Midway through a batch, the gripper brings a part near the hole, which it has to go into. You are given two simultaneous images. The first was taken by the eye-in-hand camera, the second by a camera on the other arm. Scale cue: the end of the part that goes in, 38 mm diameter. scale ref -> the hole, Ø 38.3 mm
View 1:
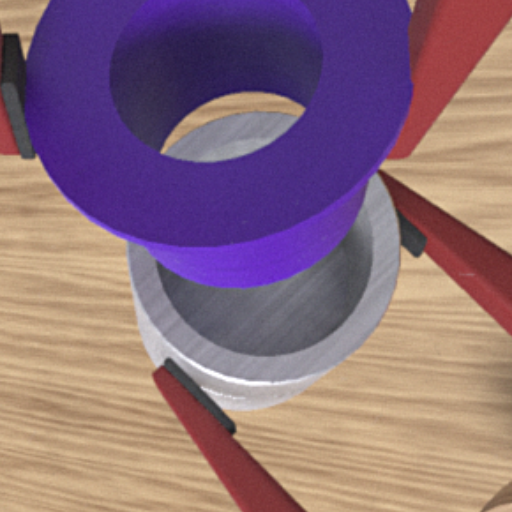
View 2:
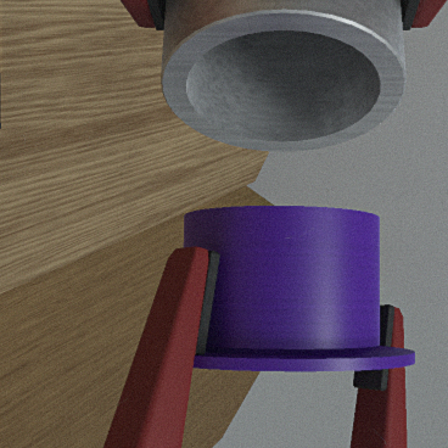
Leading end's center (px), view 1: (244, 172)
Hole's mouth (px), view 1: (264, 247)
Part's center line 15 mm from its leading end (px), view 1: (229, 118)
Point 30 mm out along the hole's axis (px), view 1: (283, 201)
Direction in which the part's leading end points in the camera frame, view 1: [0.16, 0.25, 0.95]
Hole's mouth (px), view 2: (283, 92)
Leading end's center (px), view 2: (281, 218)
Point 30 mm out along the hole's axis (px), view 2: (283, 231)
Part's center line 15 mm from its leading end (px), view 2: (280, 294)
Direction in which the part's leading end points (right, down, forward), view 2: [0.01, -1.00, 0.08]
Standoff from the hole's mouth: 23.7 mm
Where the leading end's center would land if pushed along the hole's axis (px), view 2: (281, 114)
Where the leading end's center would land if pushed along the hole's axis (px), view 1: (234, 212)
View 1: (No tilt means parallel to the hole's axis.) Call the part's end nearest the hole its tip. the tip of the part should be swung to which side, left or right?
left
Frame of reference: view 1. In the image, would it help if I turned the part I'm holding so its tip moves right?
No
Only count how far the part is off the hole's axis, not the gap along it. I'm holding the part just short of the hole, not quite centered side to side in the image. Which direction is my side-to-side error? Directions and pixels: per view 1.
Leftward.
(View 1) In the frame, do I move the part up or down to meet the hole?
down
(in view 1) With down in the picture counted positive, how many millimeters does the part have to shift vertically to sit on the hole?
6.0 mm
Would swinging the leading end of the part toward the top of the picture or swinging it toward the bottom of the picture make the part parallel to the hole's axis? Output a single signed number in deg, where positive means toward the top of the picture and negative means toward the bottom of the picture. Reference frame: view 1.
13
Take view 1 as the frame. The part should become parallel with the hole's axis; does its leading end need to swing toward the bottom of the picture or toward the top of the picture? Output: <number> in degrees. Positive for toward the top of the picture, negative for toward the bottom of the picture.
13
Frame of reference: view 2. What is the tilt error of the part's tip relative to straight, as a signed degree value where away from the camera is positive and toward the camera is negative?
-18°
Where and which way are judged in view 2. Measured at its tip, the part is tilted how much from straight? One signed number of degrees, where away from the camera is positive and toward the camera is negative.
-18°
